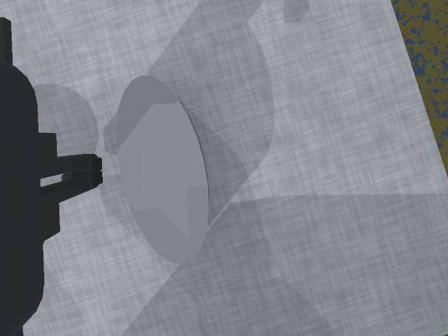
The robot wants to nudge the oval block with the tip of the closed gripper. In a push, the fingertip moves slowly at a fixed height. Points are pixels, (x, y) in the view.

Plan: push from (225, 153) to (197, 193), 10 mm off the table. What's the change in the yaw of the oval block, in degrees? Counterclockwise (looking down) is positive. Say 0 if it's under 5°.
-22
